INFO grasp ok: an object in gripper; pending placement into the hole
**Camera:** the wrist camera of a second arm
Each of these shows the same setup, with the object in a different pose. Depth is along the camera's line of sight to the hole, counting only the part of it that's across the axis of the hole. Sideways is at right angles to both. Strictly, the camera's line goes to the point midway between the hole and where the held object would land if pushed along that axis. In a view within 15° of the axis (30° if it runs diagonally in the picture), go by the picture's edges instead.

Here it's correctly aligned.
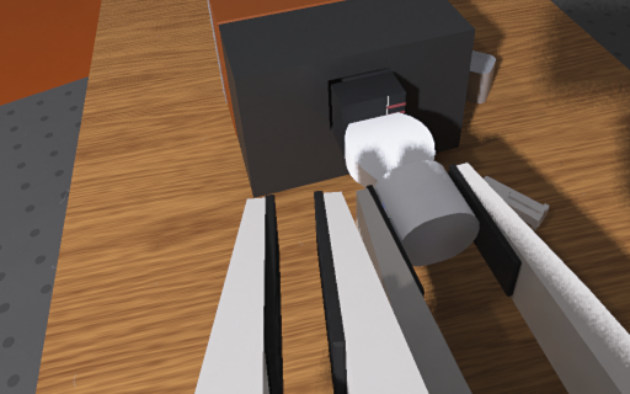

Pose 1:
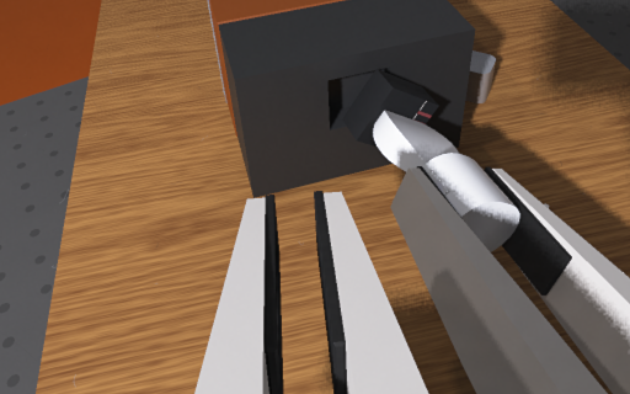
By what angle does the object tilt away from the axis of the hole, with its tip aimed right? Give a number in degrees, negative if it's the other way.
-5
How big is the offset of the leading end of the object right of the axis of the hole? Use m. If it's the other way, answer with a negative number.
0.0073
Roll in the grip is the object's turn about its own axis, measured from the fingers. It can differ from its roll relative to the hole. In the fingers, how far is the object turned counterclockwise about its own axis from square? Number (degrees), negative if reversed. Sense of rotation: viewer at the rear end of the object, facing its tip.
-14
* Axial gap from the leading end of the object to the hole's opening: 0.0039 m

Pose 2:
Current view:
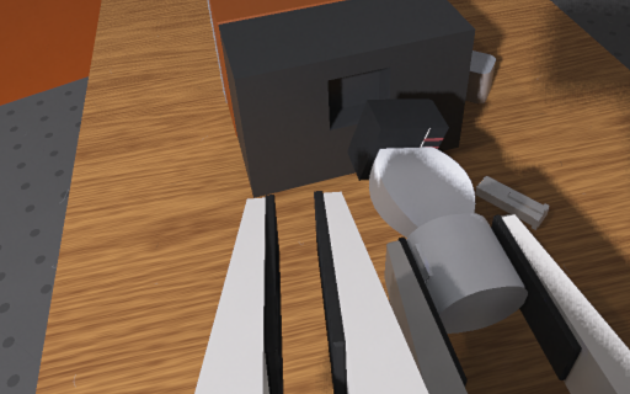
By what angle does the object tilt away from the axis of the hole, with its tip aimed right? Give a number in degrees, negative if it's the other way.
3
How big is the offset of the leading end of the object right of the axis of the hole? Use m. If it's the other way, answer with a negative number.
0.0047
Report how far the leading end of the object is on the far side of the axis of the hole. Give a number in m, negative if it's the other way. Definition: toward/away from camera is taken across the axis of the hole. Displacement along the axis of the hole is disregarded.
-0.0095
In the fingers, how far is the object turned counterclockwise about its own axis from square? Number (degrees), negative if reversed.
-15
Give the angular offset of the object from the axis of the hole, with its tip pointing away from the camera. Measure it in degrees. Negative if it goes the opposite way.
-4
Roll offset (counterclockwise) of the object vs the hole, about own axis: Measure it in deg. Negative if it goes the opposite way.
-15
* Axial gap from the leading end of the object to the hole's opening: 0.0287 m

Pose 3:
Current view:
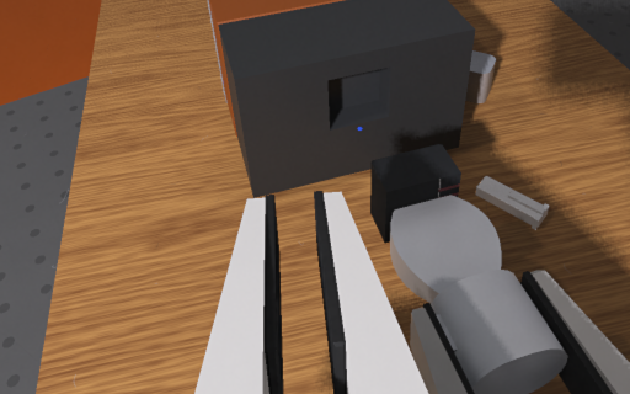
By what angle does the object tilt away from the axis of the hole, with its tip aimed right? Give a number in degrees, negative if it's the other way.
0
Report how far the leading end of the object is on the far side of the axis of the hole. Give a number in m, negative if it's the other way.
-0.0003
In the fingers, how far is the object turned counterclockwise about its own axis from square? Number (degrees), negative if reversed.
-2
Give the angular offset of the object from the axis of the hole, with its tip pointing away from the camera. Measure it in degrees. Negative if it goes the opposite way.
0
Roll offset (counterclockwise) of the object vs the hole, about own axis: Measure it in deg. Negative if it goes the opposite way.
0
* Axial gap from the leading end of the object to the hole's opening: 0.0460 m

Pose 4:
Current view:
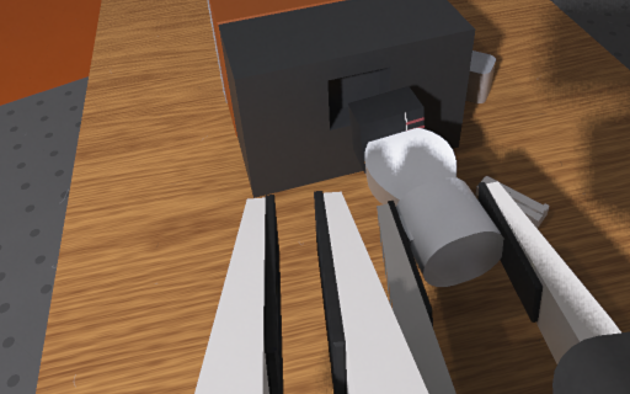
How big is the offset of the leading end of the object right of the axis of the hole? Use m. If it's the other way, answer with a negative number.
0.0033
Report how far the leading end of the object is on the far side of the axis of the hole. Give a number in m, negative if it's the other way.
0.0063
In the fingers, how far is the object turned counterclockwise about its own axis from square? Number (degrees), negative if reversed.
0
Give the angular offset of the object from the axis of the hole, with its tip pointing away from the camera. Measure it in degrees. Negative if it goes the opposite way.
1
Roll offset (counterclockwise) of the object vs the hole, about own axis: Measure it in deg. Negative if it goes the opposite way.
4
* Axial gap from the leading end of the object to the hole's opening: 0.0088 m
